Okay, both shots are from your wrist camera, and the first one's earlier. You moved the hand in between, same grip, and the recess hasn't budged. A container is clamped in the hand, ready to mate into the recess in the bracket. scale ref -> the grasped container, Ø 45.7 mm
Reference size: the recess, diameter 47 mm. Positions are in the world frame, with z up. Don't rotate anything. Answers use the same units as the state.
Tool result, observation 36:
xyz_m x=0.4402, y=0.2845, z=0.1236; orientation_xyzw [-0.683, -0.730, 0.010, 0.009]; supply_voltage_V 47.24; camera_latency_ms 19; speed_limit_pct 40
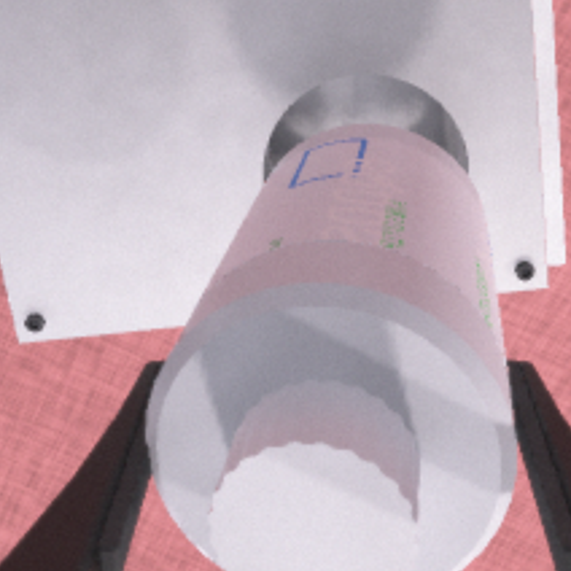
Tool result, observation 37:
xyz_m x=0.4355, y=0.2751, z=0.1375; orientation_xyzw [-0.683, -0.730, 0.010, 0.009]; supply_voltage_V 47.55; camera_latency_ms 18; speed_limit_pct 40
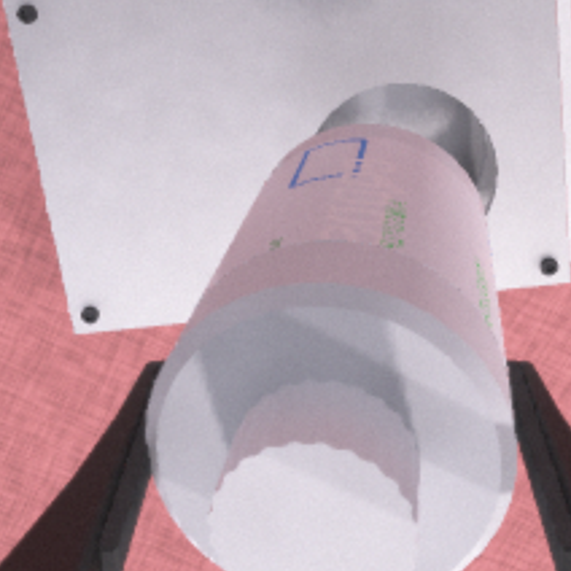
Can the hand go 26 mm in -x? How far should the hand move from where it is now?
x=-0.0260, y=0.0000, z=0.0000

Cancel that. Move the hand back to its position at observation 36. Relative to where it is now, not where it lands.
x=0.0047, y=0.0094, z=-0.0139
